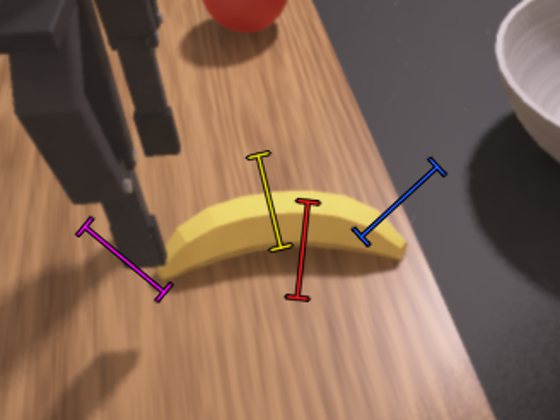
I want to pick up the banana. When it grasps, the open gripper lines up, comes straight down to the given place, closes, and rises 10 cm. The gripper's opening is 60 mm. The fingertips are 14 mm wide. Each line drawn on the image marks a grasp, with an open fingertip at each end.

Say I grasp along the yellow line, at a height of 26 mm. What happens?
The fingers miss it, and close on air.
